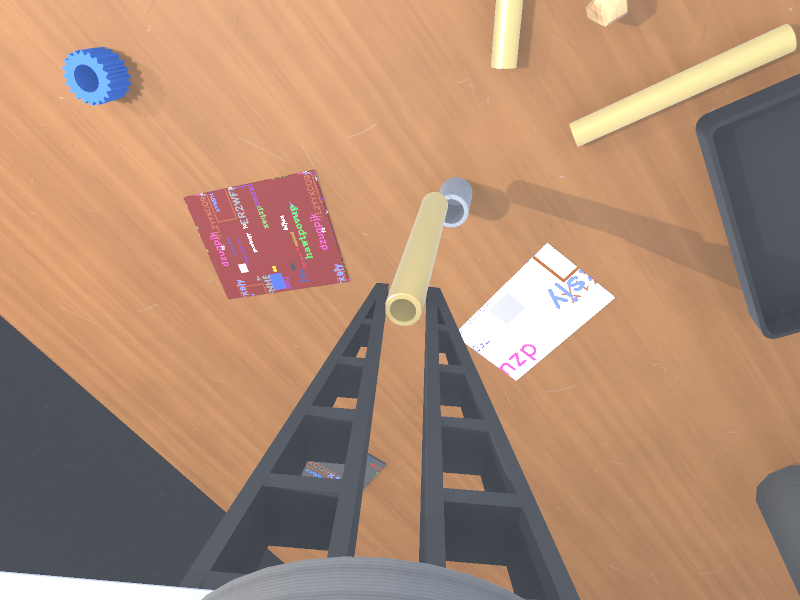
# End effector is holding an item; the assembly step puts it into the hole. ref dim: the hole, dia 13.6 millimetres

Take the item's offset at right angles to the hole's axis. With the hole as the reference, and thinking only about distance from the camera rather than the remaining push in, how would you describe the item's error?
Closer to the camera than the target

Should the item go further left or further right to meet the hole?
right

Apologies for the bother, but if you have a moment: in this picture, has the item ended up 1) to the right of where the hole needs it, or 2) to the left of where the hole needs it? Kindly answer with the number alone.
2

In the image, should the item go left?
No
